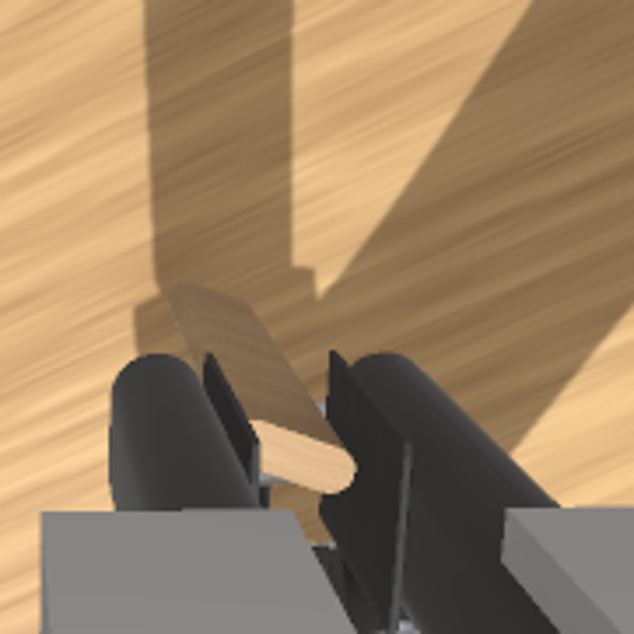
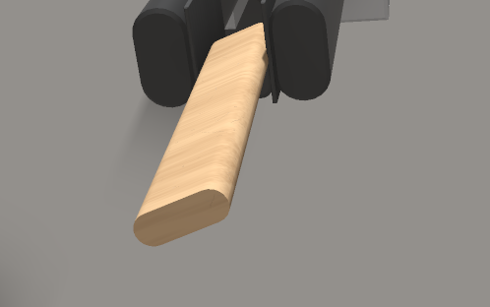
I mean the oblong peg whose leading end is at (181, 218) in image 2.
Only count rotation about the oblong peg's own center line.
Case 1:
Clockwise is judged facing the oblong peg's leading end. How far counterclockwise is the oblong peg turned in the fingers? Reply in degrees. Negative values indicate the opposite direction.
20
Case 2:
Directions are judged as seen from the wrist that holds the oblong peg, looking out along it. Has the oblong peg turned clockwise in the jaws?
yes
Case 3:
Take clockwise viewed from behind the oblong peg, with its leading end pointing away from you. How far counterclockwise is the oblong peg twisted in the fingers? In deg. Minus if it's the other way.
-20
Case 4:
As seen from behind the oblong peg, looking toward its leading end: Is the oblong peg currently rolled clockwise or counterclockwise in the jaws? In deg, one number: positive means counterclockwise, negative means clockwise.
-20
